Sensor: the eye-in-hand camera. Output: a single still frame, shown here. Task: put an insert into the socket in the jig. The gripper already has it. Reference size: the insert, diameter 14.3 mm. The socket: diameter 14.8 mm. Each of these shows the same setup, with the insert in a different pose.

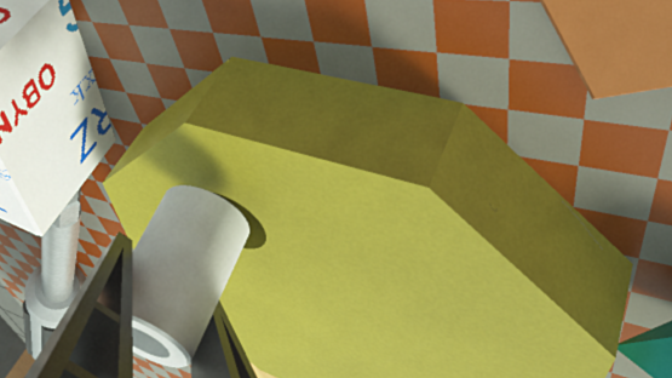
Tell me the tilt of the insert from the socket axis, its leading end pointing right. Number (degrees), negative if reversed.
-4
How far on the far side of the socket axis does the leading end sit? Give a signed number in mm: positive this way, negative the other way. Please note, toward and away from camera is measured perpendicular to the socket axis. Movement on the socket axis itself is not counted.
-8.0
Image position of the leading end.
(206, 215)

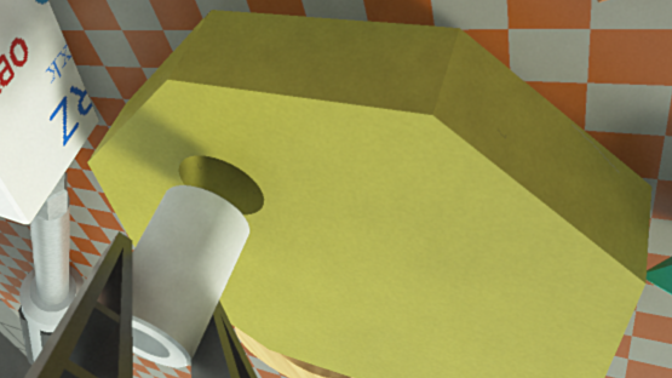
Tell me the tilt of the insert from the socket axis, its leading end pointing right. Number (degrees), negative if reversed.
0
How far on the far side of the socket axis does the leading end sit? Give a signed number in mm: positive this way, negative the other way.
0.0
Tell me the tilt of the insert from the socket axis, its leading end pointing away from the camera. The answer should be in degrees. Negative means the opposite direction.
0
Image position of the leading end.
(206, 215)

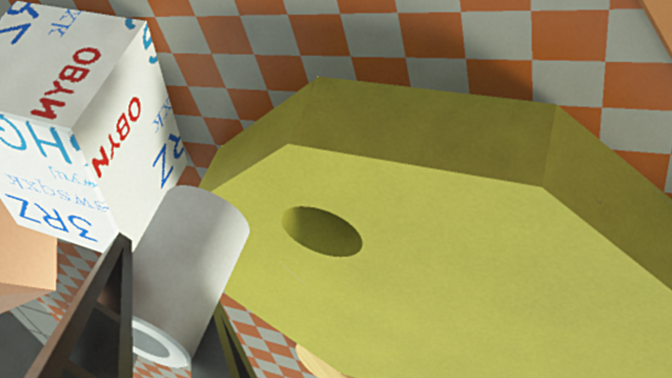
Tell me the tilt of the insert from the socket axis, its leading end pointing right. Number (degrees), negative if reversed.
0
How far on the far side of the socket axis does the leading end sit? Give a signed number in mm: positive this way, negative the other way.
-12.8
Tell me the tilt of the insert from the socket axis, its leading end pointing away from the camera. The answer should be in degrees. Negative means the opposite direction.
0
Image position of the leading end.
(206, 215)

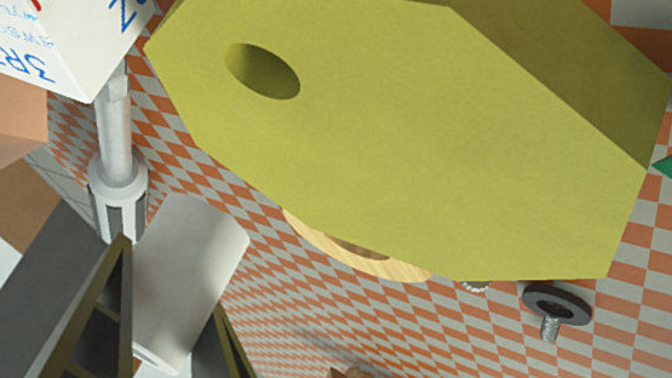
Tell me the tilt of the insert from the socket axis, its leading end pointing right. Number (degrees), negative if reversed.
0
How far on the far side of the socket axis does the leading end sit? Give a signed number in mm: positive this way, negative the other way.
-3.8
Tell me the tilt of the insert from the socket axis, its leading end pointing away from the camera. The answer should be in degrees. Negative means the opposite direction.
0
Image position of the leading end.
(207, 219)

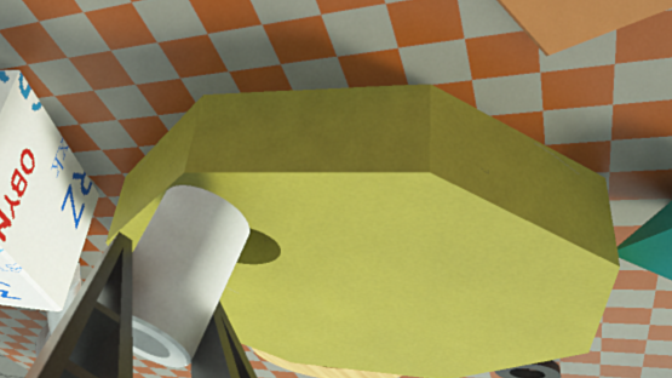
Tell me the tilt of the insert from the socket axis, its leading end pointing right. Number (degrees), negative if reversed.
13
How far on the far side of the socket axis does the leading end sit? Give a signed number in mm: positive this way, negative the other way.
-14.9
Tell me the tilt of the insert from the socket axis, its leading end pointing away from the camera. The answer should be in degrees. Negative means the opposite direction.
1
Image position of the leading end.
(206, 215)

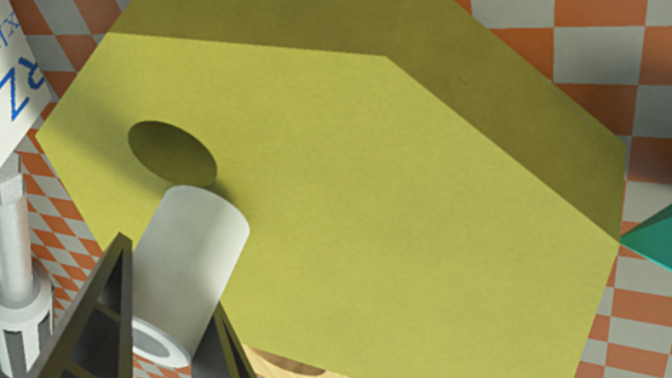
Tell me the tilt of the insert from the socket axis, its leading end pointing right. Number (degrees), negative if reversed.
0
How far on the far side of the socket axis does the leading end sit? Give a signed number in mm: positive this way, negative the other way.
6.8
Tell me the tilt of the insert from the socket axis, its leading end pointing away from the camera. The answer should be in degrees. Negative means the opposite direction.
-2
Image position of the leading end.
(206, 215)

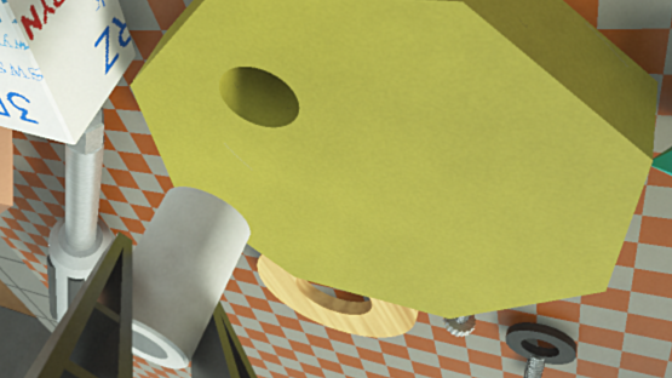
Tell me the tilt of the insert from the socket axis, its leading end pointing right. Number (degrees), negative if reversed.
1
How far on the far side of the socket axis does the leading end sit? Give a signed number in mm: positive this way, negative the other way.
1.0
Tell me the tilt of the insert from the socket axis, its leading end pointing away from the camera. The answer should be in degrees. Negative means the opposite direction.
-1
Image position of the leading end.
(206, 216)

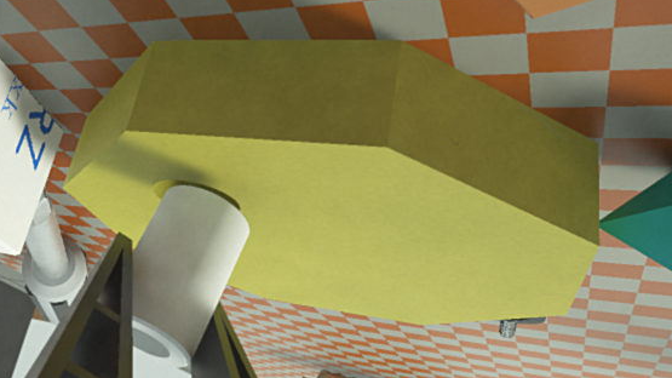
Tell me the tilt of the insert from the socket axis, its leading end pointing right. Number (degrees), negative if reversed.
12
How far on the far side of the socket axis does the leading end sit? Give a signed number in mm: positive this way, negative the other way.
-5.0
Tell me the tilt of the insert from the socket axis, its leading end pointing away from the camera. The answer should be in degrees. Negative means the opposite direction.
10
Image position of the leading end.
(206, 215)
